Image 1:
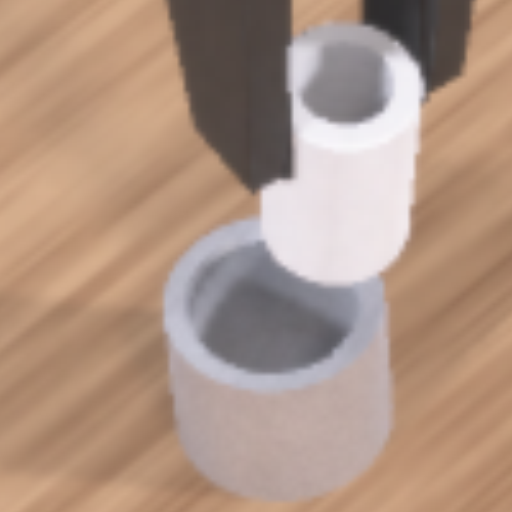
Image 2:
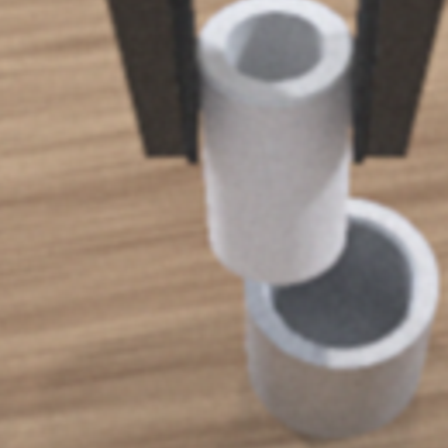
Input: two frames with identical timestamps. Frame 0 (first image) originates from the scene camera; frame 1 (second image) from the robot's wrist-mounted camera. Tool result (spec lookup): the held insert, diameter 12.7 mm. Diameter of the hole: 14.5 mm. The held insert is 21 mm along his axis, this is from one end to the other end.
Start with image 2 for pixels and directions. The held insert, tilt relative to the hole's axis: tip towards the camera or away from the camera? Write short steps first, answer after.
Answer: Tip at [277, 231]
20 mm back along its center line: [275, 59]
If it were straight, that would be at [277, 87]
The difference has a component of 29.9 px away from the camera
At about 10.23 px/mm, that's 29.9 / 10.23 = 2.9 mm
Its tail end leans asin(2.9 / 20) = 8° that way, so its tip points towards the camera
Answer: towards

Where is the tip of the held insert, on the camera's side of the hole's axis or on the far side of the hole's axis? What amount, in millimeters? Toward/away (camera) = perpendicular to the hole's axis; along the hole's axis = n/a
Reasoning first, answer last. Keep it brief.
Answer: Image 2: tip at [277, 231], hole at [341, 281]
Image 1: tip at [334, 220], hole at [273, 302]
Let g be the gap along the axis, d the offset away from image 2's camera, and s the offset to the right in image 2
s ≈ -6.3 mm
In image 2 it looks 4.1 mm out along the axis: 0.53 g + 0.85 d + 0.04 s = 4.1
In image 1 it looks 6.4 mm out along the axis: 0.62 g - 0.7 d - 0.36 s = 6.4
Solving: g = 7.3 mm, d = 0.6 mm
Answer: 0.6 mm to the far side
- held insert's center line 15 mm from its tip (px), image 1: [341, 125]
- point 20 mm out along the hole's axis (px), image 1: [259, 155]
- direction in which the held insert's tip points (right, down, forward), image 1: [0.02, 0.57, 0.82]
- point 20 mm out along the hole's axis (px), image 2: [352, 153]
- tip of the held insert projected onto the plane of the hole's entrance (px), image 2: [277, 273]
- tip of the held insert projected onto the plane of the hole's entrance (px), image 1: [338, 273]
